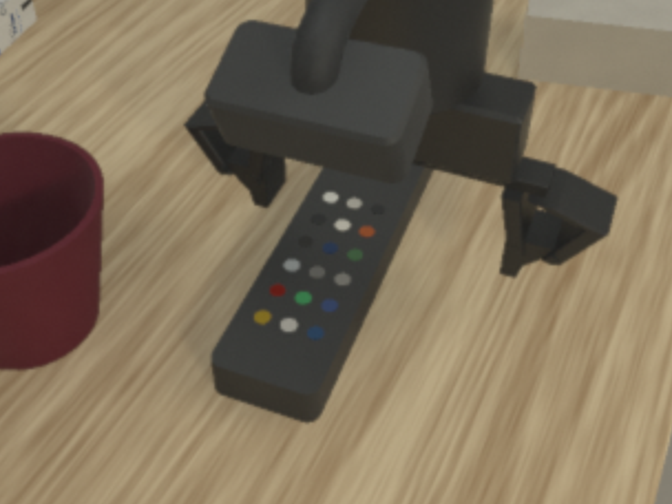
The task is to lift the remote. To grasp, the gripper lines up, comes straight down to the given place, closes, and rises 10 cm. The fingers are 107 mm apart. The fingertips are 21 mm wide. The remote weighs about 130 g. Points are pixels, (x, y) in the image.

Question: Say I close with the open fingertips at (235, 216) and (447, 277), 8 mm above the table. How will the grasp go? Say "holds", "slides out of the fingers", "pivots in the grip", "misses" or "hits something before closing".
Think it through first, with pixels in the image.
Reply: Way in: clear.
The fingers overlap it by 11 mm from their tips.
Width at the pads: 47 mm
Once gripped, the pads press on it head-on.
Weight: about 130 g
Center of mass: (339, 245), 1 mm horizontally from the middle of where it's gripped
The pads can hold that.
Answer: holds
